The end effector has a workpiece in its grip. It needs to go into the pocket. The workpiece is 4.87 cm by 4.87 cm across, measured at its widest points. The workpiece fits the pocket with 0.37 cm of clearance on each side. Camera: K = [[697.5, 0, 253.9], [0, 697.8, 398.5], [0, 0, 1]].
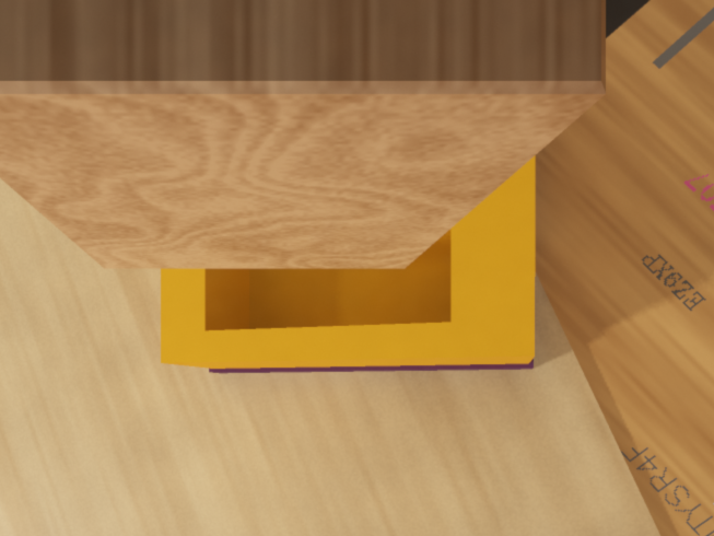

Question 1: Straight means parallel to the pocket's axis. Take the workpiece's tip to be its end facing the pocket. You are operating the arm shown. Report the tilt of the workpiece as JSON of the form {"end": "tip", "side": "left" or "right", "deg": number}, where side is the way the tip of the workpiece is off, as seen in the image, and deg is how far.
{"end": "tip", "side": "left", "deg": 19}
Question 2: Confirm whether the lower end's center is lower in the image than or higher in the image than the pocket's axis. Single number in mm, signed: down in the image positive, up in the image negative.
-1.3
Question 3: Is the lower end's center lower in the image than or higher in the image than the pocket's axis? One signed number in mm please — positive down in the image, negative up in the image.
-1.3
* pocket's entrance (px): (320, 201)
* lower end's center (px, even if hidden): (254, 119)
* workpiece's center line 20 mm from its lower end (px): (254, 59)
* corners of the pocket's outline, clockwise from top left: (205, 93), (450, 54), (450, 322), (205, 330)
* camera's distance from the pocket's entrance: 16.3 cm
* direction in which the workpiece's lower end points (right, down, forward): [0.00, 0.00, 1.00]
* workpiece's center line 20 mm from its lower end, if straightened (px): (205, 63)
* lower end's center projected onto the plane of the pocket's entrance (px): (320, 195)
